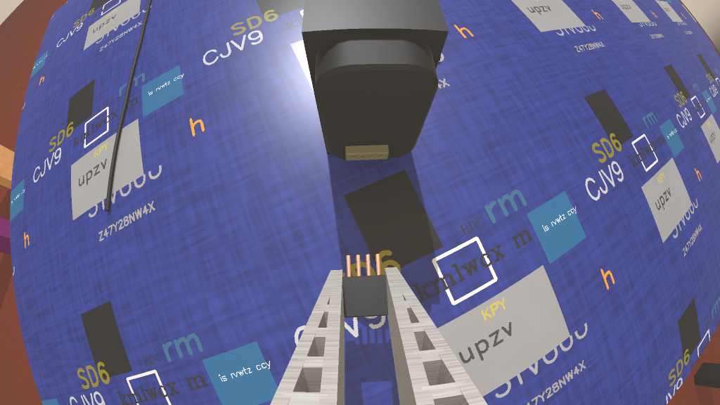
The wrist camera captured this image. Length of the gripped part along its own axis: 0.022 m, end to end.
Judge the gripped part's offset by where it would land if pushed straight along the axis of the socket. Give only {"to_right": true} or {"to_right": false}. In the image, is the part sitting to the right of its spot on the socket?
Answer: {"to_right": false}
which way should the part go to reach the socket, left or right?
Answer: right
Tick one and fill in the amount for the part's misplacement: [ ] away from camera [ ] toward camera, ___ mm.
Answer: Toward camera, 2.6 mm
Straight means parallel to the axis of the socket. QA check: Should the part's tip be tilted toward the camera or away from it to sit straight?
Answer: The tip should be tilted 7° toward the camera.
